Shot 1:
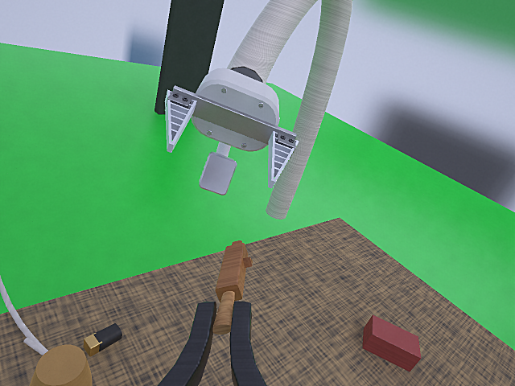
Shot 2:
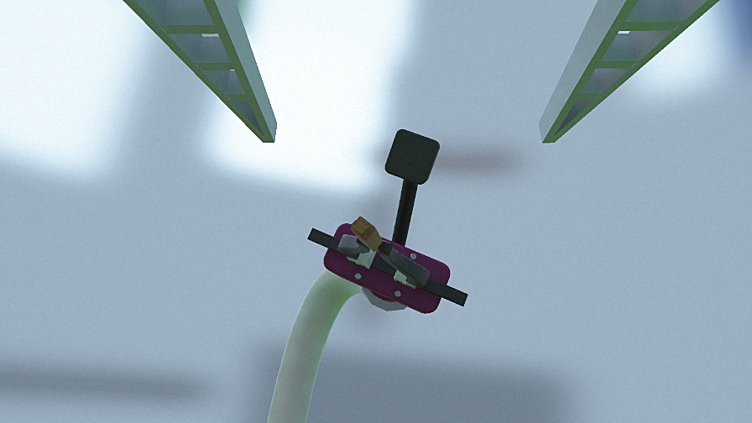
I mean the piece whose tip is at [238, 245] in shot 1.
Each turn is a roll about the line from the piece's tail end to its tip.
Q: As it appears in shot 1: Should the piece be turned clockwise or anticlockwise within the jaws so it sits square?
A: Clockwise
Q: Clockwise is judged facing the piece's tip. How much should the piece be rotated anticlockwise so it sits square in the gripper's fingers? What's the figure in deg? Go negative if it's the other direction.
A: +15
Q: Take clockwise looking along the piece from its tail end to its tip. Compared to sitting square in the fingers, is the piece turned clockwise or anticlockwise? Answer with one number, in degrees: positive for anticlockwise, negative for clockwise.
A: +15
